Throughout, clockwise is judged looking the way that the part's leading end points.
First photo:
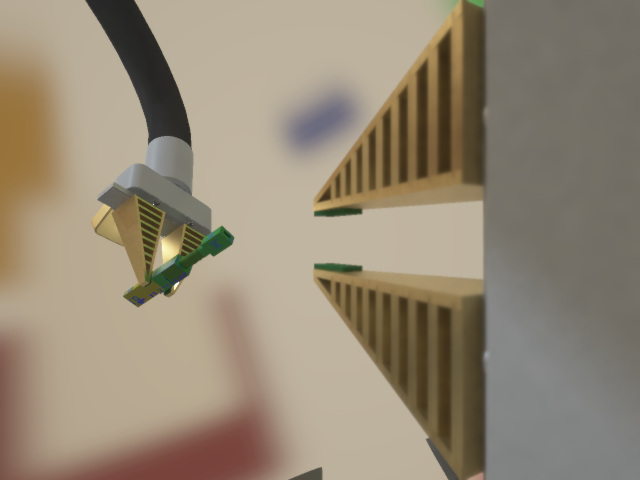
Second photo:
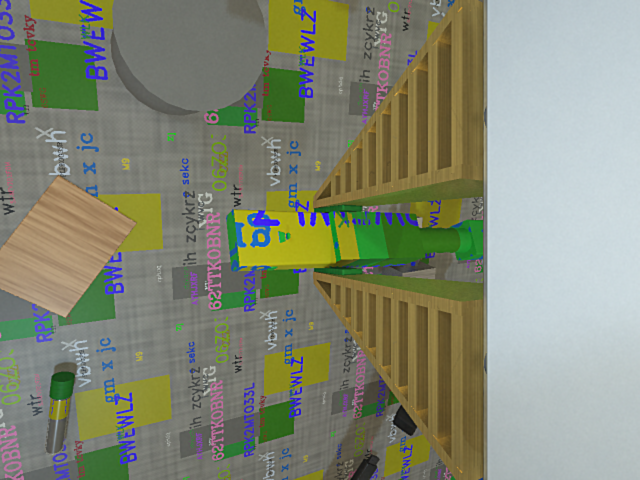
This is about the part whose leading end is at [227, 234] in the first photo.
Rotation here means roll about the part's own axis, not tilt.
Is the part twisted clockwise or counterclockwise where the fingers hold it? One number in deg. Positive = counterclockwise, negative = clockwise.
+16.8
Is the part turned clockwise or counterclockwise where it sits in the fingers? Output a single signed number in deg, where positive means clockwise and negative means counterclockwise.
-16.8
